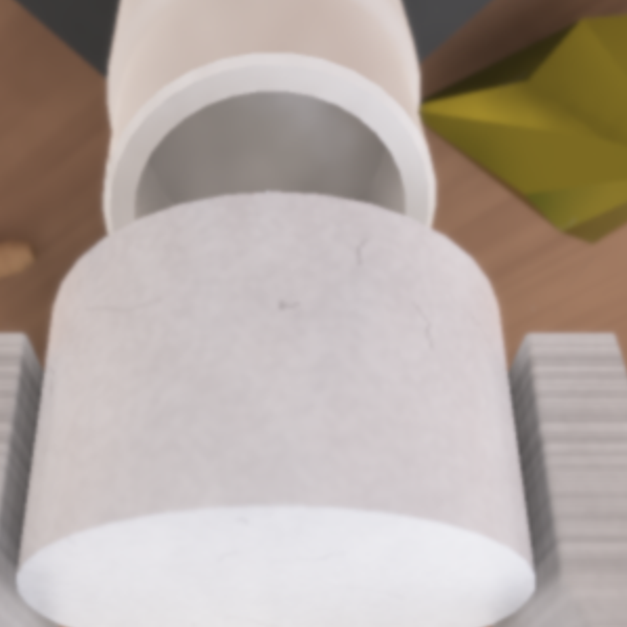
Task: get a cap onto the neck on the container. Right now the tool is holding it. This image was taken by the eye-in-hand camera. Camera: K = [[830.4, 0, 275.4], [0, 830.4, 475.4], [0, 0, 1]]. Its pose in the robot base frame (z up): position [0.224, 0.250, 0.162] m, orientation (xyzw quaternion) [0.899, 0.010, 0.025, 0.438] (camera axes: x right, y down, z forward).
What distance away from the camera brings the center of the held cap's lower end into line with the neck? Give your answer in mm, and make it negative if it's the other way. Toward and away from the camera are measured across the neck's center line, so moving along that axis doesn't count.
-0.9

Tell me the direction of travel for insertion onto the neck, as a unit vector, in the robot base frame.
[0.00, 0.00, -1.00]

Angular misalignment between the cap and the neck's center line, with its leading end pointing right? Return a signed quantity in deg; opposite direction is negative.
+3

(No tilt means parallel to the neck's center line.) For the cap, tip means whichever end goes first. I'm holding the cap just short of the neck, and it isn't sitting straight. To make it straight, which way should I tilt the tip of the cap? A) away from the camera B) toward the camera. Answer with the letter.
A

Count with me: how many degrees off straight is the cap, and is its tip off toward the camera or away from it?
13 degrees, toward the camera.

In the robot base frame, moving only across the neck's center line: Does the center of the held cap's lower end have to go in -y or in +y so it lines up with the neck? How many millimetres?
0.9 mm +y

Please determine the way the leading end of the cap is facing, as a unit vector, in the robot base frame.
[0.03, 0.23, -0.97]

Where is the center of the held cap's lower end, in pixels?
[275, 347]

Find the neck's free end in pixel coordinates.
[270, 223]

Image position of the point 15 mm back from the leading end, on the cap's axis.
[275, 496]

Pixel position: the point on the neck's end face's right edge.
[428, 214]

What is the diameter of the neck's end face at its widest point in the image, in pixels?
319

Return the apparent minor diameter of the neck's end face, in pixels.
274

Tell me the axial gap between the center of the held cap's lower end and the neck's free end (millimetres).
17.9

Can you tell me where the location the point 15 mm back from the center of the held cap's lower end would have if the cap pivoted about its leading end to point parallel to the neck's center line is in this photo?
[282, 475]

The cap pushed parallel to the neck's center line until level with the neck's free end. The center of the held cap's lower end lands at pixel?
[269, 230]

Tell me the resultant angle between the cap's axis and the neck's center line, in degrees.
13
